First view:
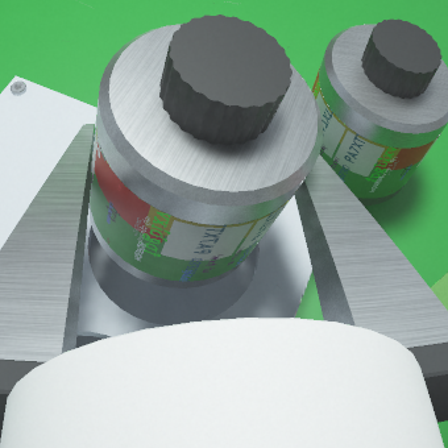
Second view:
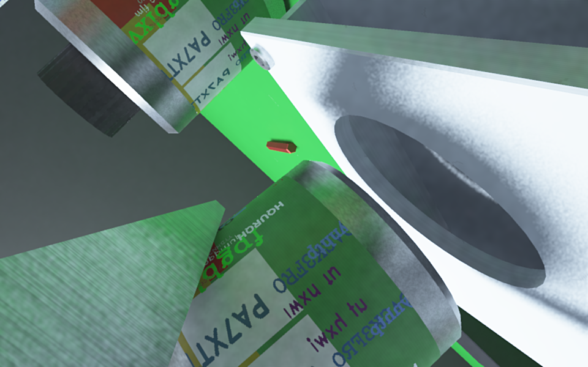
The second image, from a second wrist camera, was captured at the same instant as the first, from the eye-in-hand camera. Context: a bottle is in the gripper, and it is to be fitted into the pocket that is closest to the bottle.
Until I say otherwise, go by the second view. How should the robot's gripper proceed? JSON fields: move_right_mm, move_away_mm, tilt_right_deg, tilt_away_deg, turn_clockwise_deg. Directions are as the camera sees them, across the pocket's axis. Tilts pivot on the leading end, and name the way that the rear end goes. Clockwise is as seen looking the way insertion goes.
{"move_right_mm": 2.0, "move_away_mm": -4.5, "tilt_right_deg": 7, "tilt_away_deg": 4, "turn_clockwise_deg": 0}
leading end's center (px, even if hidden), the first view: [174, 209]
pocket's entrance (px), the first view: [174, 242]
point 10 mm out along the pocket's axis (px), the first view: [175, 228]
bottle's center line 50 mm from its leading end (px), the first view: [217, 95]
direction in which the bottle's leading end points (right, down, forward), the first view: [-0.14, 0.56, 0.82]
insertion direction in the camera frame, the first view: [0.00, 0.57, 0.82]
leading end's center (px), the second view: [377, 241]
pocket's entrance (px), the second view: [424, 202]
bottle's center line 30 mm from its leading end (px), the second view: [272, 332]
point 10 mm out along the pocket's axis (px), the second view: [394, 237]
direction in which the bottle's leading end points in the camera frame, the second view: [0.77, -0.62, 0.15]
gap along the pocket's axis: 12.2 mm
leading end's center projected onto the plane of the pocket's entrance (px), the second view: [413, 201]
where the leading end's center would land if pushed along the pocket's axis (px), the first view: [173, 228]

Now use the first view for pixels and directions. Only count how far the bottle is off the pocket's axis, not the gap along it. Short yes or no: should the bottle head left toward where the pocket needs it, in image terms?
No
